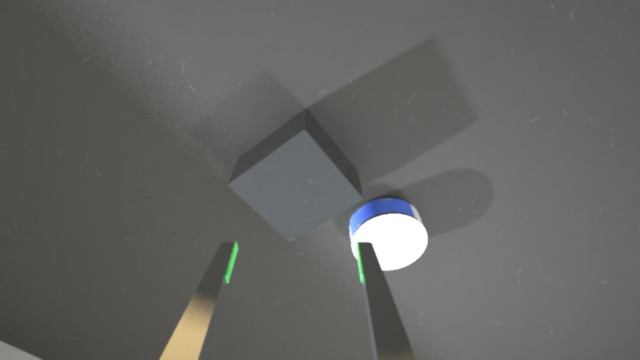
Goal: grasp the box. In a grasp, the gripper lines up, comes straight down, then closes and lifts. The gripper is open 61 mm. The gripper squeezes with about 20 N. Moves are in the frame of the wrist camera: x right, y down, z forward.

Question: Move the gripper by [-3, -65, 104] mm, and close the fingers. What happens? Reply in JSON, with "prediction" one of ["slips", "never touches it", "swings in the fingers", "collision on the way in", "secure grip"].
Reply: {"prediction": "never touches it"}

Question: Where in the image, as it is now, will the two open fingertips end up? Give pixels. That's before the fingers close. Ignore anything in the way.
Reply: [265, 142] and [339, 142]

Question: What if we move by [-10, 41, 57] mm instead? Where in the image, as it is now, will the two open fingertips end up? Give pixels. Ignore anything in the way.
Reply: [243, 288] and [332, 287]

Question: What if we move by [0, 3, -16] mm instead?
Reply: [228, 258] and [360, 257]

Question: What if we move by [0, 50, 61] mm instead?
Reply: [259, 299] and [346, 299]

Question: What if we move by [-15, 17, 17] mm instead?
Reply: [219, 269] and [327, 269]

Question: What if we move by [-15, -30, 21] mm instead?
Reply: [220, 186] and [326, 186]

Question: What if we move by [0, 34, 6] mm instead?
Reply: [240, 307] and [355, 307]

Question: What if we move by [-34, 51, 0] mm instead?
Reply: [171, 344] and [291, 343]

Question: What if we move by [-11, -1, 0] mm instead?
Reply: [215, 243] and [334, 242]
